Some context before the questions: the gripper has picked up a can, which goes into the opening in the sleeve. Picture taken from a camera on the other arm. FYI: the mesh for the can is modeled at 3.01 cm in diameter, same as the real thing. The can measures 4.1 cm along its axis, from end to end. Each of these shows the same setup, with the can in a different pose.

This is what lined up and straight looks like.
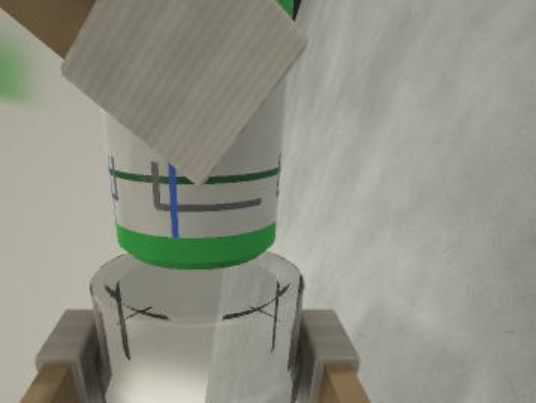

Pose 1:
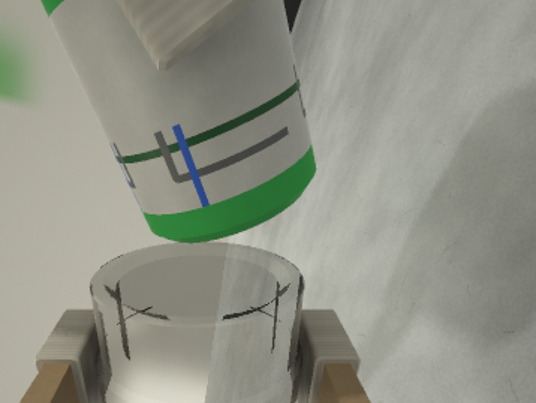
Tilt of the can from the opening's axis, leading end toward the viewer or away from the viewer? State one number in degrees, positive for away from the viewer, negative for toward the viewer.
7

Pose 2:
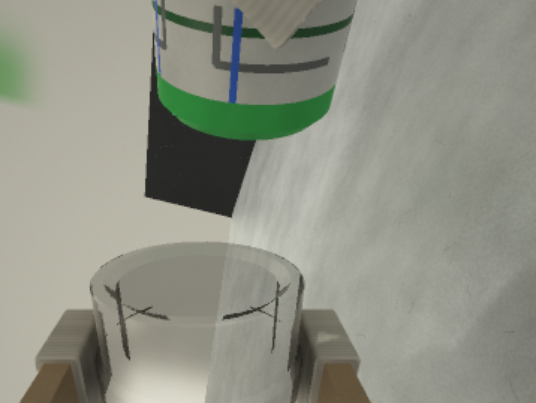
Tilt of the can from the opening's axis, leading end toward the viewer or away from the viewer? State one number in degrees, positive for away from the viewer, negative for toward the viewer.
21
